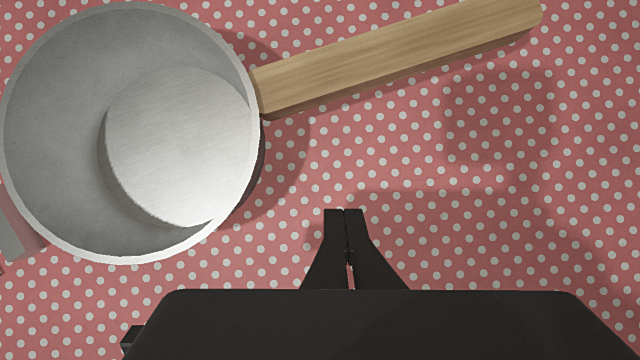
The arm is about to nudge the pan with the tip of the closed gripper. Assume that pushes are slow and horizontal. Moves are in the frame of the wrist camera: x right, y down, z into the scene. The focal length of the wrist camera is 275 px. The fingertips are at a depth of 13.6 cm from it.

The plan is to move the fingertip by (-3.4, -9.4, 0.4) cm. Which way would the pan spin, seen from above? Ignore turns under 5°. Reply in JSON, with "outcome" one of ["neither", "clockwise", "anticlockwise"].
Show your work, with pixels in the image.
The push goes from (342, 214) to (276, 29).
In the image, it goes mostly up.
The center of mass is at (185, 134). Projected to the push's height, it's at (172, 129).
The push's line passes right of the center of mass.
Pushing up, right of the center of mass, turns it counterclockwise.
Answer: {"outcome": "anticlockwise"}

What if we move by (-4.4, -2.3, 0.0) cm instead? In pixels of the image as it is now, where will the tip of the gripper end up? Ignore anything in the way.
(253, 168)

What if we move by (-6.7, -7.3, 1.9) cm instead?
(222, 80)
